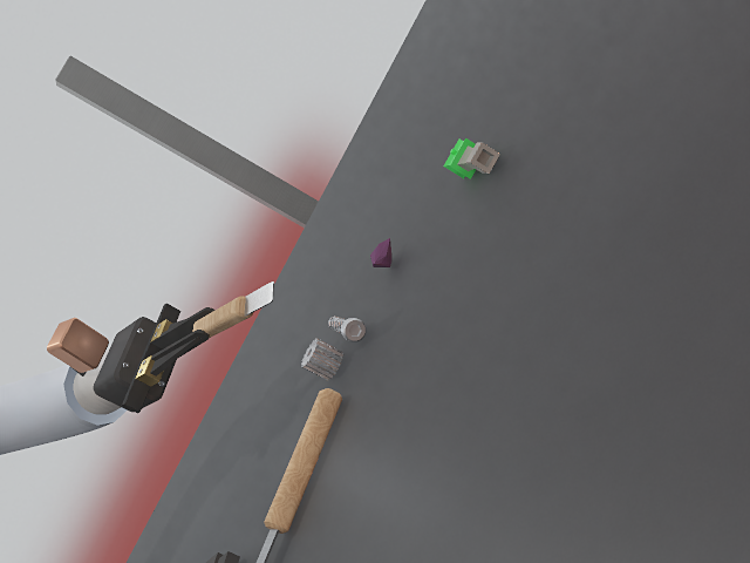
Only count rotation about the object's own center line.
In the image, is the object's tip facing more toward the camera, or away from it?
Toward
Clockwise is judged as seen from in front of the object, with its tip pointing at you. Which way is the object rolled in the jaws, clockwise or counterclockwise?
Counterclockwise
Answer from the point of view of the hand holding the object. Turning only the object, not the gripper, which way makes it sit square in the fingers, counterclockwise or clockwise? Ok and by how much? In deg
Counterclockwise, 18°
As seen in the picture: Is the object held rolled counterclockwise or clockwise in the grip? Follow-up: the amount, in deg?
Counterclockwise, 18°
